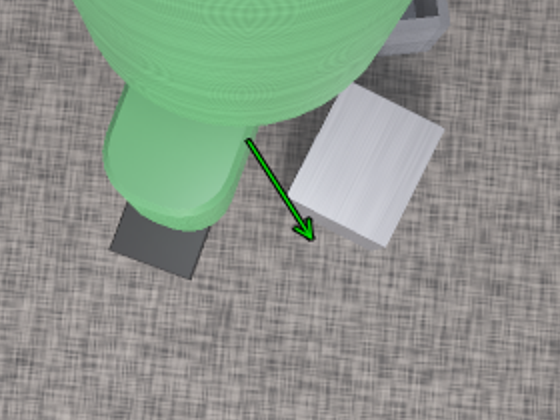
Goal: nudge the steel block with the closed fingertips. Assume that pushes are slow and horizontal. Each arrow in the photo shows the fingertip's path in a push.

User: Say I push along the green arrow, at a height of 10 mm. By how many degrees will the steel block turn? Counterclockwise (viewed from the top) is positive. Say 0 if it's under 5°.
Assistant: 33
